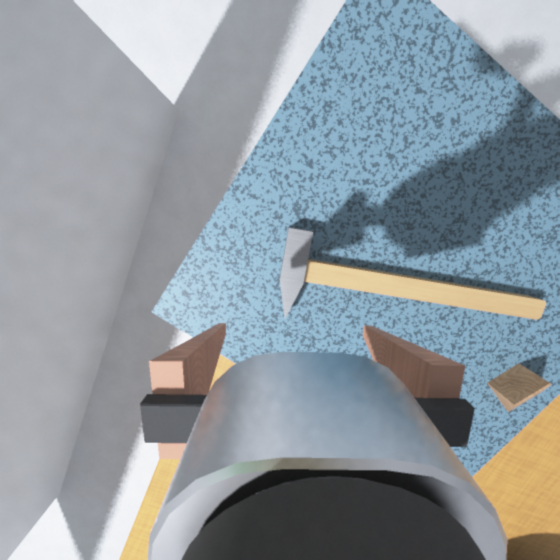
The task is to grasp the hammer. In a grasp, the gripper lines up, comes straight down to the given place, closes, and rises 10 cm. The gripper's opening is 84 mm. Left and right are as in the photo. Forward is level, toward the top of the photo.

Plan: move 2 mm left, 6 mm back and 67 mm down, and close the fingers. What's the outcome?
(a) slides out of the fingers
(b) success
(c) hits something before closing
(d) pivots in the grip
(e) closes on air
e
